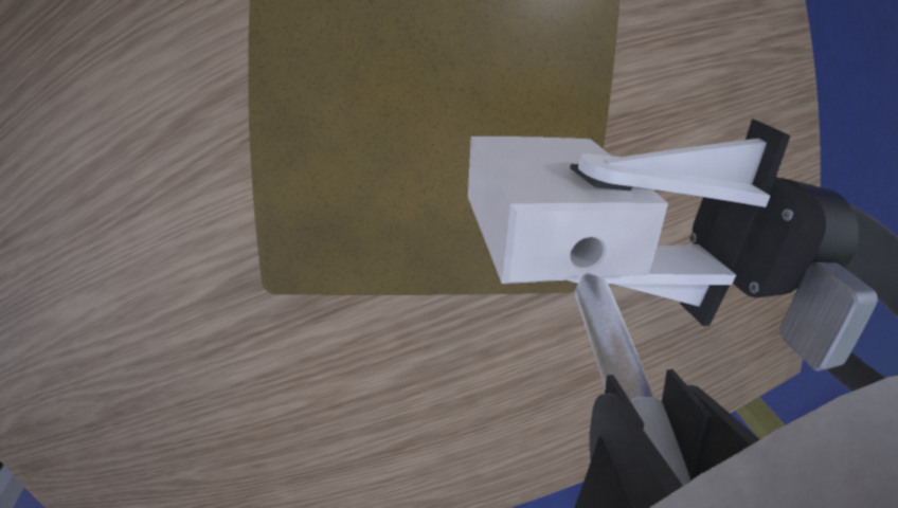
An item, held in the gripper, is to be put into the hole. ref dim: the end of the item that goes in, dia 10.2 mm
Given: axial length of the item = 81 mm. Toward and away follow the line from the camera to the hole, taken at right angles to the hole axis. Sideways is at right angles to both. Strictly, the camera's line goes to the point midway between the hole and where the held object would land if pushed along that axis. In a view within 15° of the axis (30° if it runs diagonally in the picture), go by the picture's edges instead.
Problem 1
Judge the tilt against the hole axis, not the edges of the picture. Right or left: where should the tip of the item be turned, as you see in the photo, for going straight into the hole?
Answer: left
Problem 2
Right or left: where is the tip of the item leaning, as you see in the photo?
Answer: right
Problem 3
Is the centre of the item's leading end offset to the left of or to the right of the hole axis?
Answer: Left
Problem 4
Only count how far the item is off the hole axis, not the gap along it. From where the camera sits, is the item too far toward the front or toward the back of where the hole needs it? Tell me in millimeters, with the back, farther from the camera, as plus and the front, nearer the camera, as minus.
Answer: +5 mm
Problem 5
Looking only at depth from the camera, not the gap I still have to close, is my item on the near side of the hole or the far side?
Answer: It's on the far side.
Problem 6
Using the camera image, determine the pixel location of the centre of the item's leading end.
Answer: (587, 278)
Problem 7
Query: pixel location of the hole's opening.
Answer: (587, 254)
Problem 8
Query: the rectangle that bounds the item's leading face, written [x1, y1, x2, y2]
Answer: [580, 273, 593, 283]
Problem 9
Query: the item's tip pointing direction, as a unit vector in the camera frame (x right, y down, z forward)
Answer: [0.00, -0.54, 0.84]
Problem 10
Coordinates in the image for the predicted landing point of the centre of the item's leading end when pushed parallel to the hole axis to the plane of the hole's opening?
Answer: (583, 272)
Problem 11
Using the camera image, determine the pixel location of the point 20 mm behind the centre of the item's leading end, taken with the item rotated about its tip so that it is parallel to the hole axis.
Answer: (613, 320)
